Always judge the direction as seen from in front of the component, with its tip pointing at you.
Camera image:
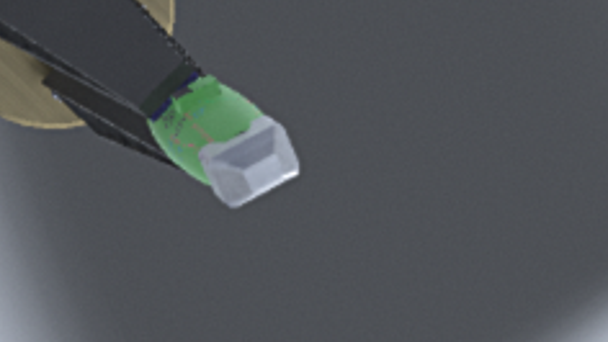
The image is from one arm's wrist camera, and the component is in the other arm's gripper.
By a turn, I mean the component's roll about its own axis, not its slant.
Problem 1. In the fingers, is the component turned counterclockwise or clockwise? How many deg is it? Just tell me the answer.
18° clockwise
